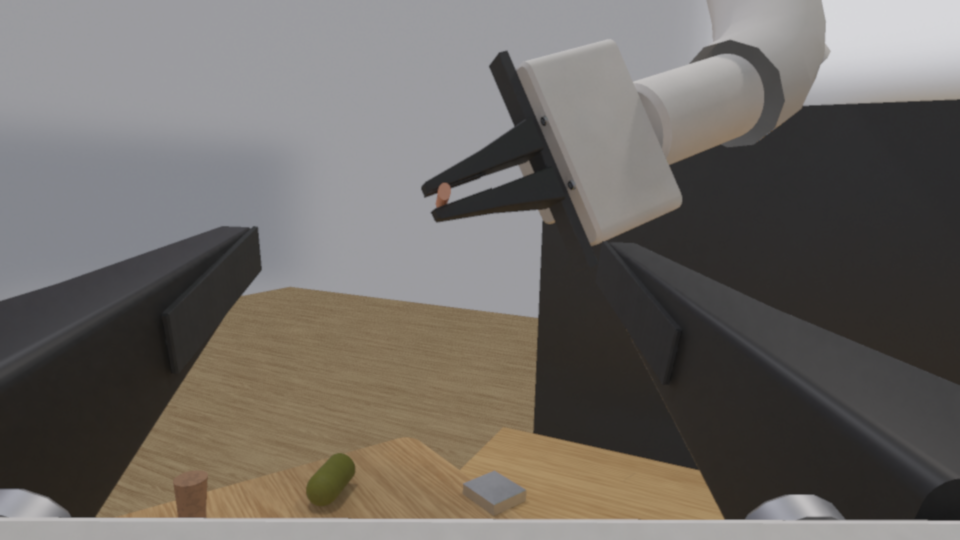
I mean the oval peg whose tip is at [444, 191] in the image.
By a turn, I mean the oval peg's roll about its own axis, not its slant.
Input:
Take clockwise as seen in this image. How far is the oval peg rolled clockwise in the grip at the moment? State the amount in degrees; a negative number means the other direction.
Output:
+25
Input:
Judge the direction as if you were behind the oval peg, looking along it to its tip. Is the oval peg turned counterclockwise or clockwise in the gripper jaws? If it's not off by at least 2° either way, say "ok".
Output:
counterclockwise
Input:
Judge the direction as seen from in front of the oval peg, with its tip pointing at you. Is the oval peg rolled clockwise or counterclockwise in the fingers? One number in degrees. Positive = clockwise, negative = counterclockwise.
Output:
+25
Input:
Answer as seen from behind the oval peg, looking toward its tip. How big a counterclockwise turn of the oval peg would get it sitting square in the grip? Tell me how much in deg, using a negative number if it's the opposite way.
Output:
-25
